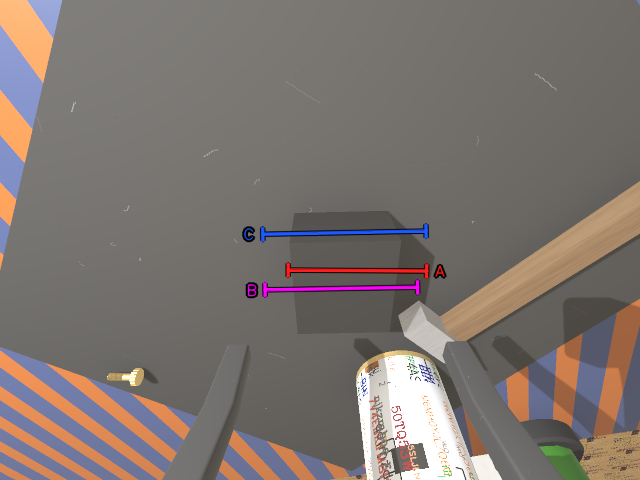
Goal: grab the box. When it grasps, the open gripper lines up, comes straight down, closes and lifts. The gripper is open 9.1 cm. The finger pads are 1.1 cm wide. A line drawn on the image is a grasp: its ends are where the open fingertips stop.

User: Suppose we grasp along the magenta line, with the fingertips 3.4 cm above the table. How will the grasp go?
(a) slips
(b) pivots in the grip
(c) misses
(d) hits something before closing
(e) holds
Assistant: e
